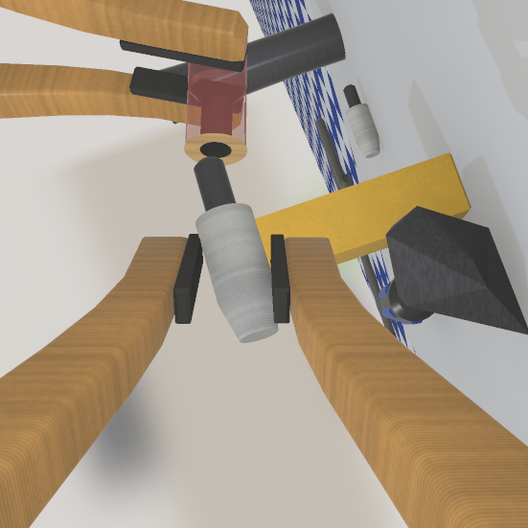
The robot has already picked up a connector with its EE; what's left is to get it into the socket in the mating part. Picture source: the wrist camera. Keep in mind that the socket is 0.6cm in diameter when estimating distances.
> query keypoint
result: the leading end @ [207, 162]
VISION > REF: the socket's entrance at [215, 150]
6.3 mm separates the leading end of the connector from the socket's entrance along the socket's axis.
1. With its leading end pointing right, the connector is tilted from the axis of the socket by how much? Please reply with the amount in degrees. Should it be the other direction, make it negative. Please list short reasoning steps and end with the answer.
Leading end at [207, 162]
30 mm back along its center line: [254, 320]
If it were straight, that would be at [203, 327]
The difference has a component of 51.1 px right
At about 6.18 px/mm, that's 51.1 / 6.18 = 8.3 mm
Its tail end leans asin(8.3 / 30) = 16° that way, so its leading end points left
=> -16
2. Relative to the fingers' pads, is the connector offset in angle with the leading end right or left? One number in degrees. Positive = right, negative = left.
-16
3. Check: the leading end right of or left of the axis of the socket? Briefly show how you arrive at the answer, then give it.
Leading end at [207, 162], socket at [215, 150]
Gap along the axis ≈ 6.3 mm
Pushed straight in, it lands at [208, 131]
Its miss has a component of 7.8 px left
Scale that way ≈ 5.44 px/mm
Offset = 7.8 / 5.44 = 1.4 mm
=> left
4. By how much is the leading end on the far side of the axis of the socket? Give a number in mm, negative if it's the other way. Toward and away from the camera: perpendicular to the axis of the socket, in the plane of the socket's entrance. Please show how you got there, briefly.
Leading end at [207, 162], socket at [215, 150]
Gap along the axis ≈ 6.3 mm
Pushed straight in, it lands at [208, 131]
Its miss has a component of 18.2 px toward the camera
Scale that way ≈ 2.85 px/mm
Offset = 18.2 / 2.85 = 6.4 mm
=> -6.4
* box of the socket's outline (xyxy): [199, 141, 231, 158]
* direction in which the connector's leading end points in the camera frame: [-0.29, -0.91, 0.29]
